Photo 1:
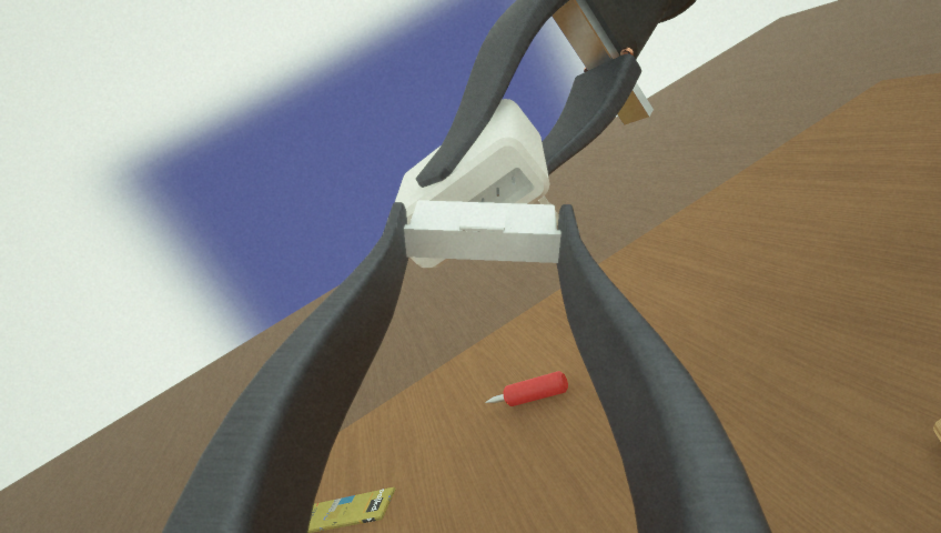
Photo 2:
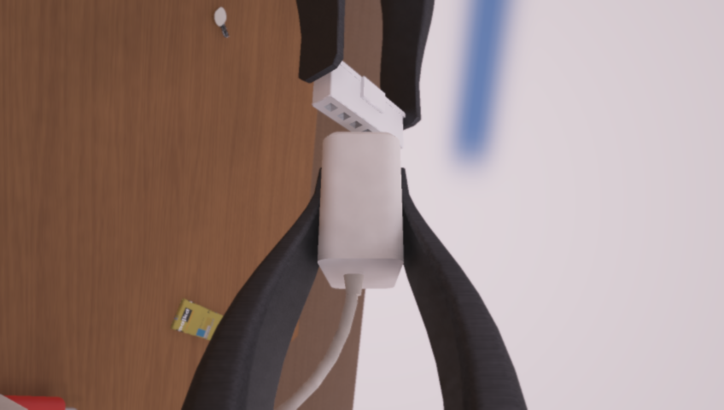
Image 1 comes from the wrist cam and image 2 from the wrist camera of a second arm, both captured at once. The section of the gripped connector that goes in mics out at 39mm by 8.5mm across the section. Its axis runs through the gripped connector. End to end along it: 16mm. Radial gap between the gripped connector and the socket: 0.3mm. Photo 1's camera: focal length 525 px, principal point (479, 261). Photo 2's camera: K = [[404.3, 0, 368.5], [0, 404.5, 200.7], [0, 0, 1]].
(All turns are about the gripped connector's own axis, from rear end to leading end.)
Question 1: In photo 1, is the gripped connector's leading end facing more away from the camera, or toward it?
away
